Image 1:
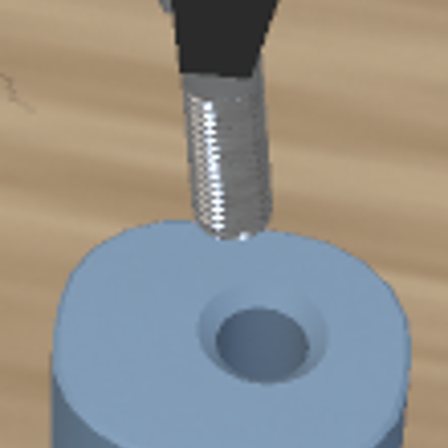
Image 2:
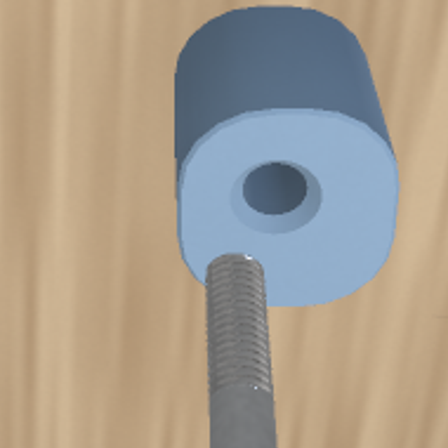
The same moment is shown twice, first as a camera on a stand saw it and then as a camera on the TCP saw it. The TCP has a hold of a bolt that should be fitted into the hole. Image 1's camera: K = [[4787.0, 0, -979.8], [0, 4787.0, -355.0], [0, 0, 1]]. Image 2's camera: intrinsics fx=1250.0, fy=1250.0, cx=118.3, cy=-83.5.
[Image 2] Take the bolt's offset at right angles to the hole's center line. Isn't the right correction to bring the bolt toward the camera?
Yes
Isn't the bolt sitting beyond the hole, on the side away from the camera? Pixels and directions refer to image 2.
Yes
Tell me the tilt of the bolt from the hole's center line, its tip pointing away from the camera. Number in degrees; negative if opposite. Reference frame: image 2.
-5
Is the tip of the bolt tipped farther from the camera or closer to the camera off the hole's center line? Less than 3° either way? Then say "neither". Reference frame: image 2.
Closer
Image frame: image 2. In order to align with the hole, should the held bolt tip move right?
Yes
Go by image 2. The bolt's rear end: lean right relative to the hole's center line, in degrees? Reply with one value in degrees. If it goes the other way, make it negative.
-2
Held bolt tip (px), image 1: [232, 212]
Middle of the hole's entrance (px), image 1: [262, 332]
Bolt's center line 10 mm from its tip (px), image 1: [226, 124]
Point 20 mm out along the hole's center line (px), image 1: [274, 164]
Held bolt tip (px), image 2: [234, 272]
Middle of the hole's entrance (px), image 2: [275, 197]
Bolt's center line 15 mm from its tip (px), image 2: [241, 398]
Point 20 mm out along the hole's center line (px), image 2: [295, 338]
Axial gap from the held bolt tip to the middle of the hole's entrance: 7.9 mm
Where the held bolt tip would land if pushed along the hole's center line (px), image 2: [230, 220]
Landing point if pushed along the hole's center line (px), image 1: [228, 278]
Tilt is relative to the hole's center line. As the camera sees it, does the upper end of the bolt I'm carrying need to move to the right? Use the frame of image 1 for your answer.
Yes
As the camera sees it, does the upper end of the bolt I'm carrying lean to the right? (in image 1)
No
